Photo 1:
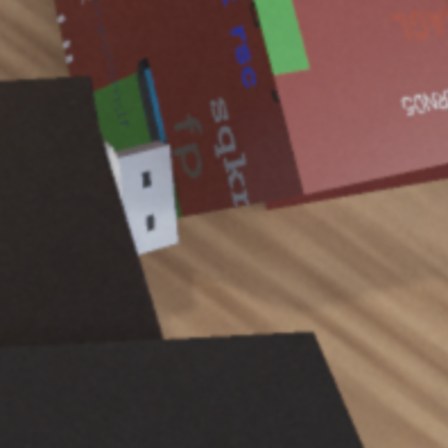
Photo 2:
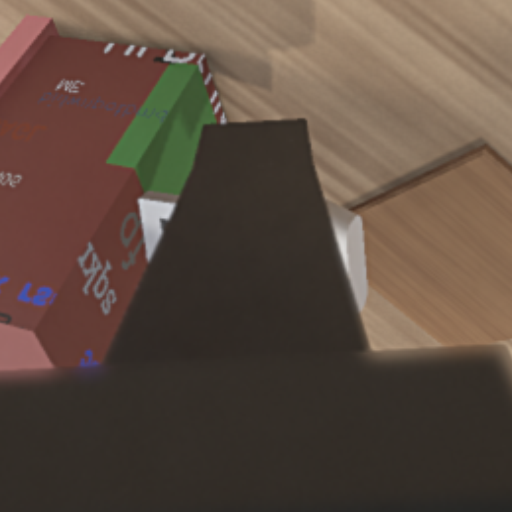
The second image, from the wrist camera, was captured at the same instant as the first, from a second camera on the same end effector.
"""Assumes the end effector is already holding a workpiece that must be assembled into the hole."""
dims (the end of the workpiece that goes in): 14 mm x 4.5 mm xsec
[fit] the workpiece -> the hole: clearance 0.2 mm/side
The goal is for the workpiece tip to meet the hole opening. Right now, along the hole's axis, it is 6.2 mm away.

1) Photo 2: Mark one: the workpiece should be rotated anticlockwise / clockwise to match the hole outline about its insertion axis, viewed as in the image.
anticlockwise
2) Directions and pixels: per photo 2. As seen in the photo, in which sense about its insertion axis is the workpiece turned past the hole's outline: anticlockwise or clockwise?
clockwise
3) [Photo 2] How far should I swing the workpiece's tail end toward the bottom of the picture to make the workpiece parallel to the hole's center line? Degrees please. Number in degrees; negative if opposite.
2
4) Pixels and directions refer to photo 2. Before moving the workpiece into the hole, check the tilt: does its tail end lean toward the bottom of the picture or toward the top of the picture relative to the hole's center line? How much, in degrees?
Up, 2 deg
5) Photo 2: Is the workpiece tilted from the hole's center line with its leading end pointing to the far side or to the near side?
Far side
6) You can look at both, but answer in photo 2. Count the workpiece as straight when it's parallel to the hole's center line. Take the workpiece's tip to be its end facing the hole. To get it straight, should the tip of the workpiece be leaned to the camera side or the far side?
Lean it 3° to the camera side.
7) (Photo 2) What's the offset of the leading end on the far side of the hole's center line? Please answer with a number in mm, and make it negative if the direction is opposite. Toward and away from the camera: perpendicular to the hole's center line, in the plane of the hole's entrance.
-16
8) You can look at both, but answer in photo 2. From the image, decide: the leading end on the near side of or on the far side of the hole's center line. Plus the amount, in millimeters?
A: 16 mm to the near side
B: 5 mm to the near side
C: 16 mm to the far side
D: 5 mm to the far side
A
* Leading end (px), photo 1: (166, 189)
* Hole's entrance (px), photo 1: (150, 106)
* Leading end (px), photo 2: (151, 231)
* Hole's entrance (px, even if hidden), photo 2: (166, 225)
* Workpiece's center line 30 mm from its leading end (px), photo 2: (326, 261)
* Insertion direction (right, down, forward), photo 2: [-0.91, -0.09, 0.42]
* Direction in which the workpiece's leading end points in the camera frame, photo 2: [-0.89, -0.04, 0.45]
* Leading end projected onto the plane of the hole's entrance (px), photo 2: (117, 224)
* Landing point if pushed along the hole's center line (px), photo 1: (203, 181)
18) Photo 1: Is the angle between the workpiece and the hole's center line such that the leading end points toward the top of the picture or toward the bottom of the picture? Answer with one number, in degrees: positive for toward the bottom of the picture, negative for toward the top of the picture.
-3
